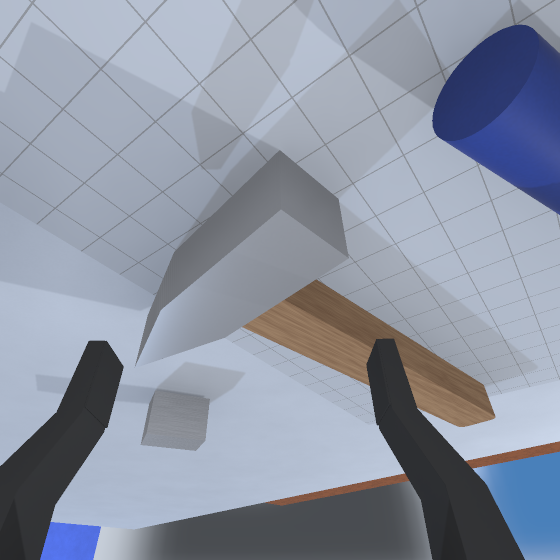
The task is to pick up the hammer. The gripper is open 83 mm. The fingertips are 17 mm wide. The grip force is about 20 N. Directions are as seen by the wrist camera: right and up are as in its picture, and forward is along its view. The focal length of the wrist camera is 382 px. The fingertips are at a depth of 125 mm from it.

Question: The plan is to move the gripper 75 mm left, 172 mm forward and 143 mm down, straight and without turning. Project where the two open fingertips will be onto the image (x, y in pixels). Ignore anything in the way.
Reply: (114, 495) and (221, 494)

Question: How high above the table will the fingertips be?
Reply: 38 mm

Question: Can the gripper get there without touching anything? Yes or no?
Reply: Yes

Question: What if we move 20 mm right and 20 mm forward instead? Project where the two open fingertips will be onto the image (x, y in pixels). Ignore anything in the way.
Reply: (191, 344) and (410, 343)

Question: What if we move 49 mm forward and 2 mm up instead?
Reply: (162, 328) and (345, 326)

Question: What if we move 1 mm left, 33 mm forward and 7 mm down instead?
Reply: (148, 355) and (349, 353)
